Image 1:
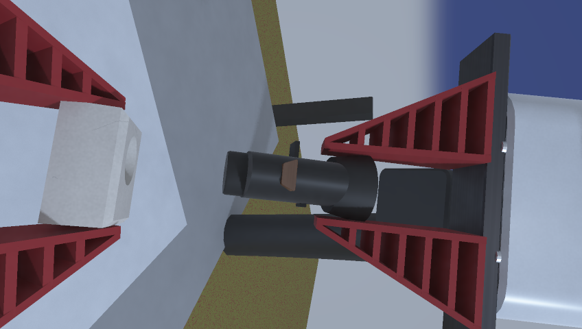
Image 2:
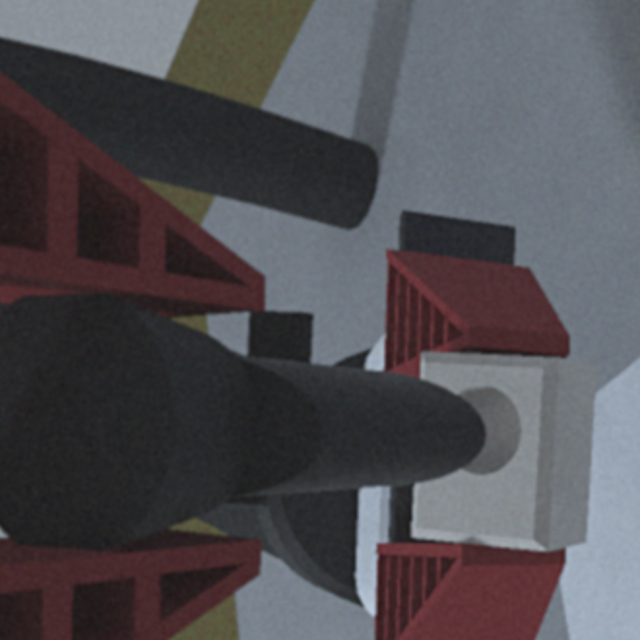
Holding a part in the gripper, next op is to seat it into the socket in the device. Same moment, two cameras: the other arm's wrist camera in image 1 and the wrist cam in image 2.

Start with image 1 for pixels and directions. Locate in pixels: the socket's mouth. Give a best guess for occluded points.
[131, 160]

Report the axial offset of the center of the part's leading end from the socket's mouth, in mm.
27.5

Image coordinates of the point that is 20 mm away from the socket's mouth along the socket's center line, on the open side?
[201, 169]

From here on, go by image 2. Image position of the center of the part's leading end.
[396, 428]

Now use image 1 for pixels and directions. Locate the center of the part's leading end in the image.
[225, 172]

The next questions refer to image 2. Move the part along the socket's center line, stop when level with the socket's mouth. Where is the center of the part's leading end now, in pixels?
[502, 430]

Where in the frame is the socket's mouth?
[480, 430]

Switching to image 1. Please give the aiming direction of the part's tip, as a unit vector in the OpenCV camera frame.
[-0.96, -0.12, -0.24]

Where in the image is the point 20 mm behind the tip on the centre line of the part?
[285, 179]

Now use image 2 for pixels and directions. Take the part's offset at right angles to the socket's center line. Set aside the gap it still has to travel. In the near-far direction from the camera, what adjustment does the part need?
Move it farther from the camera.

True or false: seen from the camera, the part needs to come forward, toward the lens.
False

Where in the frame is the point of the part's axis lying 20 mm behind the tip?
[289, 425]

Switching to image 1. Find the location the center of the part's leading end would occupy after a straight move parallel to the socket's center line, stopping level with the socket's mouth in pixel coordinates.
[133, 161]

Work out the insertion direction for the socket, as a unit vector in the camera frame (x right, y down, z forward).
[-0.96, -0.12, -0.24]

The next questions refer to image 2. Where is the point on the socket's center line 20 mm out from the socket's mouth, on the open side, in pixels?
[405, 428]
